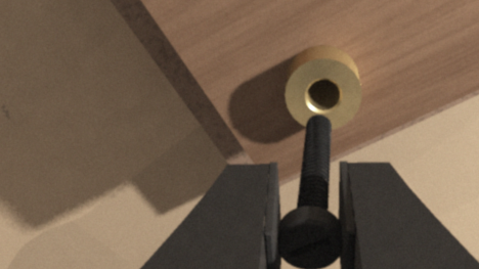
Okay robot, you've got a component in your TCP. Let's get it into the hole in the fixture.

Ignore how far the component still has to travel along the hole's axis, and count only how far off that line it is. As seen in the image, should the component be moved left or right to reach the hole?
Right
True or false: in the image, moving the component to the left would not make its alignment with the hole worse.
False
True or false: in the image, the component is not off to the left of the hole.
False
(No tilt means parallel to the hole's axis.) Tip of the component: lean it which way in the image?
Left
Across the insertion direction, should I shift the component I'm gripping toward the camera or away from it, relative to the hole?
I should shift it toward the camera.
